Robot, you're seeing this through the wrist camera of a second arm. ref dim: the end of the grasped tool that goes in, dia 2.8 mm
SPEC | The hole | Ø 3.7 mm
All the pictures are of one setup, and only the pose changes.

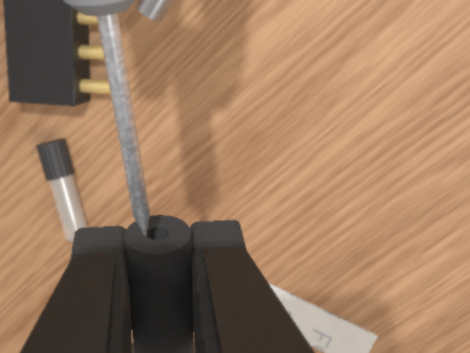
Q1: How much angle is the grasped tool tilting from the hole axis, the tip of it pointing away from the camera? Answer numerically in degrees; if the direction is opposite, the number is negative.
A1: 0
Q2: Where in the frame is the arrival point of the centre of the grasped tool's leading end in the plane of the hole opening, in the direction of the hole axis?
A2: [145, 247]
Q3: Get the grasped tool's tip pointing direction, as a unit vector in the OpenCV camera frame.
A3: [0.09, 0.87, 0.49]

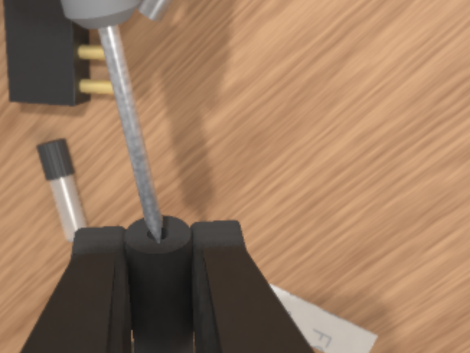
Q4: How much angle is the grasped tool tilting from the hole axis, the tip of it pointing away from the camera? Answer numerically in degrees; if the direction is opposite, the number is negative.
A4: -3
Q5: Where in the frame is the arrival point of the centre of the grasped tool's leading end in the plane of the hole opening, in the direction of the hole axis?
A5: [159, 243]
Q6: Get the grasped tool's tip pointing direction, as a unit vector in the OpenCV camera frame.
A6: [0.16, 0.88, 0.45]

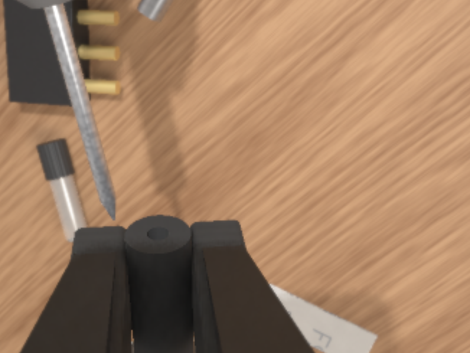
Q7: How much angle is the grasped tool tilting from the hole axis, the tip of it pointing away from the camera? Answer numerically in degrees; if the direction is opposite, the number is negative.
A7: -5
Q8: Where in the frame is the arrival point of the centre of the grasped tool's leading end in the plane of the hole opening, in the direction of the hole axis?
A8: [114, 227]
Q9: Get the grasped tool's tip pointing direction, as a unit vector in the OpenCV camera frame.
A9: [0.18, 0.89, 0.42]

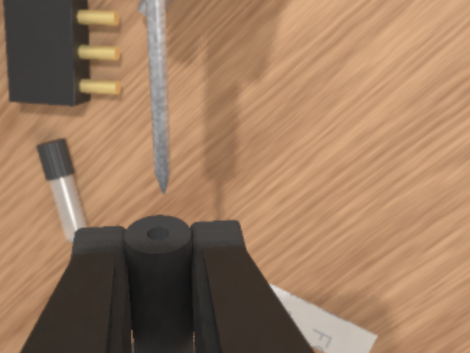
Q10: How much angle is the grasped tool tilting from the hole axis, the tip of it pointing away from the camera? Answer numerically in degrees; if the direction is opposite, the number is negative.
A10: 0
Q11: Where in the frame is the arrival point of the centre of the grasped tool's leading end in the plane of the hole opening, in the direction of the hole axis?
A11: [165, 223]
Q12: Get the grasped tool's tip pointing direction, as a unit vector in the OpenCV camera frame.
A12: [0.00, 0.87, 0.49]

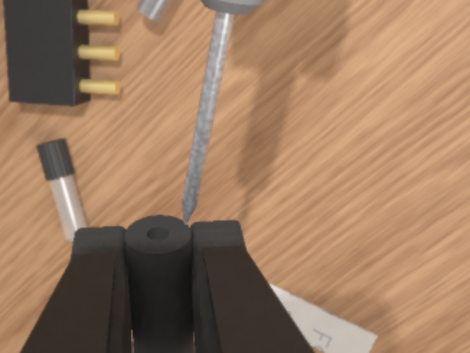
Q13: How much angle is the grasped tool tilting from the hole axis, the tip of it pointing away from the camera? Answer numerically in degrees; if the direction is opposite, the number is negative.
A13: -4
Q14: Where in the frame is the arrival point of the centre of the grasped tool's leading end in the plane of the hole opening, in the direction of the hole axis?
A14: [185, 224]
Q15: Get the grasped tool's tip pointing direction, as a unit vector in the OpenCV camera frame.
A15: [-0.18, 0.89, 0.41]

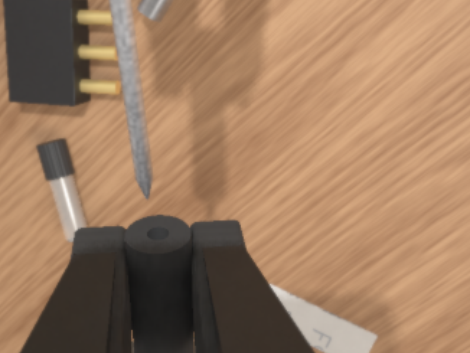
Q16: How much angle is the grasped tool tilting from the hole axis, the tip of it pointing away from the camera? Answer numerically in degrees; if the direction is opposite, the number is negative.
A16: 6
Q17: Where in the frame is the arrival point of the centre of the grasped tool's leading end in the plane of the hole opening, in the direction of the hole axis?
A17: [150, 244]
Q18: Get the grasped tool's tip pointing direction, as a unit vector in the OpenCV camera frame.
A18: [0.05, 0.81, 0.58]

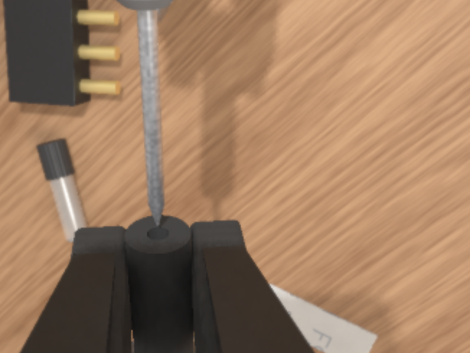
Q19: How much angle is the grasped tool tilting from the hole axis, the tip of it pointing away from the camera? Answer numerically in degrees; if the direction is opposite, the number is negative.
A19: 0
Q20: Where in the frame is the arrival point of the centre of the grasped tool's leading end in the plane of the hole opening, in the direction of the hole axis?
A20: [158, 233]
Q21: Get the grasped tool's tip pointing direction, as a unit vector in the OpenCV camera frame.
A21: [0.00, 0.87, 0.49]

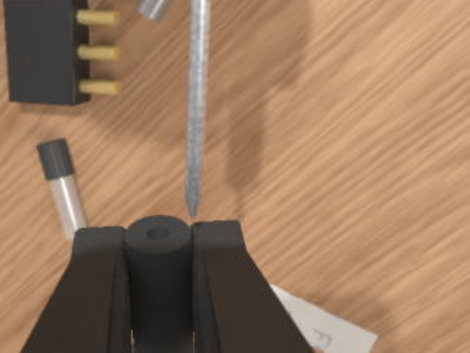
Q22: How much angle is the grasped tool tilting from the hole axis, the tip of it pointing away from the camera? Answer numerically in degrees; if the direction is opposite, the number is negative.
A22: -3
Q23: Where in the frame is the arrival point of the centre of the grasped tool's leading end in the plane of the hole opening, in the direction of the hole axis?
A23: [192, 240]
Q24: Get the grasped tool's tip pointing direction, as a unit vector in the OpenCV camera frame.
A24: [-0.05, 0.90, 0.44]
